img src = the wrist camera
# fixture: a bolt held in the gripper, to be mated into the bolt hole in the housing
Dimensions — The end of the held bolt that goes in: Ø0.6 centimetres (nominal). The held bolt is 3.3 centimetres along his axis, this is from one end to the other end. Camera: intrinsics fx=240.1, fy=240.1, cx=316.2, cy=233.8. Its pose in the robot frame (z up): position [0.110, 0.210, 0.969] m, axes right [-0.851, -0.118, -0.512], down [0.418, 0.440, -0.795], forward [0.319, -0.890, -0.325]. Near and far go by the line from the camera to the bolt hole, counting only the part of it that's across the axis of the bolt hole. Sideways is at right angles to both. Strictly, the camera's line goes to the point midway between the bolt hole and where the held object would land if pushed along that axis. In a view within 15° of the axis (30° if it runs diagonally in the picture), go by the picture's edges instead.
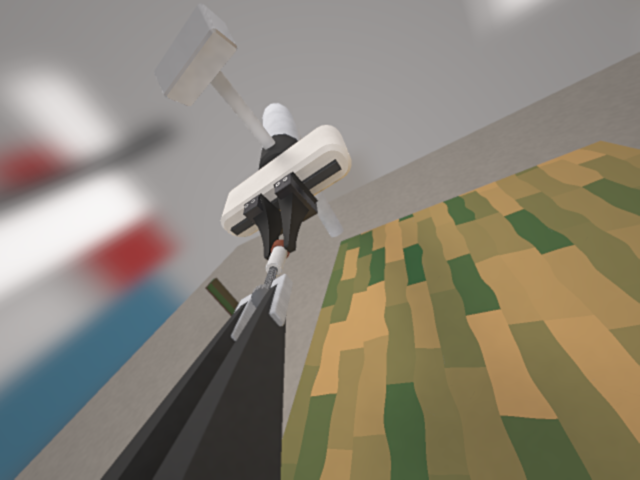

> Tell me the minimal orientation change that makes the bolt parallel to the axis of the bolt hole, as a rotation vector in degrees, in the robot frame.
[-7, -1, -12]

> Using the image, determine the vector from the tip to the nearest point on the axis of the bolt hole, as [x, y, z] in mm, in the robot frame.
[0.0, 0.0, -0.1]

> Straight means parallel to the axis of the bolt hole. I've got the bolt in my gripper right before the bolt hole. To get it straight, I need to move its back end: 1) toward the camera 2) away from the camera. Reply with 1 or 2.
2

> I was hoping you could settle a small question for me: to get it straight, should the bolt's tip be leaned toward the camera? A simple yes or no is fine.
Yes

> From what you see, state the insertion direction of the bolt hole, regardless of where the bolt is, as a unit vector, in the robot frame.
[0.00, -1.00, 0.07]

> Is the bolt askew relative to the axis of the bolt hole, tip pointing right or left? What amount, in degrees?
left, 1.5°

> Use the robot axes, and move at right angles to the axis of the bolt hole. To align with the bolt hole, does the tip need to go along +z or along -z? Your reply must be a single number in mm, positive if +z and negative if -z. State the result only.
0
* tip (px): [272, 272]
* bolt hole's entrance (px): [273, 269]
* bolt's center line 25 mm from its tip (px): [266, 291]
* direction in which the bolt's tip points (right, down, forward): [-0.03, -0.30, 0.95]
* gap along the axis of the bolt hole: 3 mm
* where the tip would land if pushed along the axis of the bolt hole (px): [273, 269]
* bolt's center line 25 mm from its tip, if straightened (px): [262, 299]
